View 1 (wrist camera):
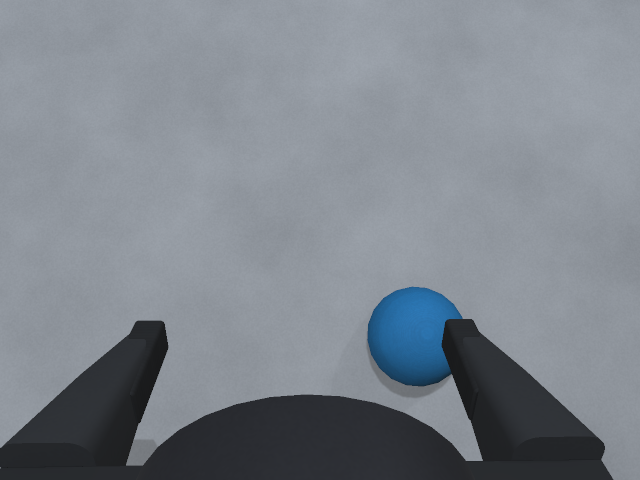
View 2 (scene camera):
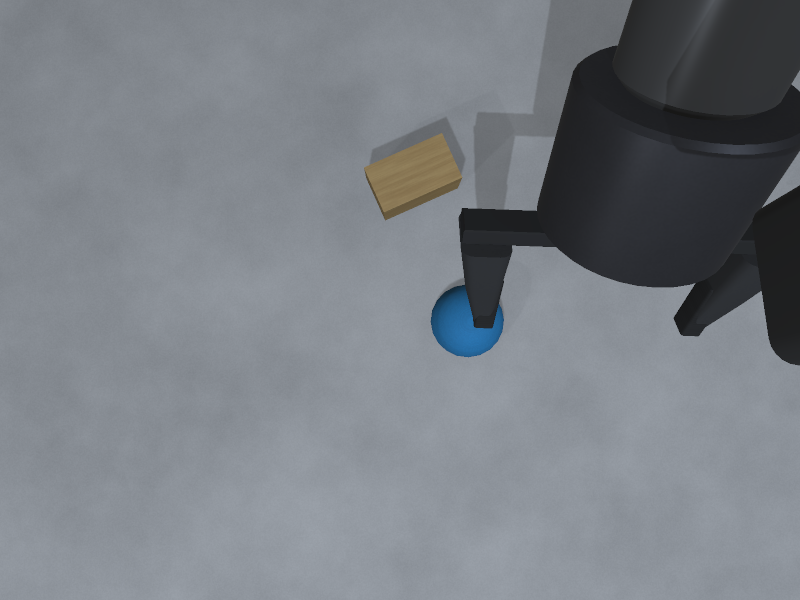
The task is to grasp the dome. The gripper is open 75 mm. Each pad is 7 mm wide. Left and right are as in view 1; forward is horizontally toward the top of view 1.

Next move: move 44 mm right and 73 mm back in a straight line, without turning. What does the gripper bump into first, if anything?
Nothing
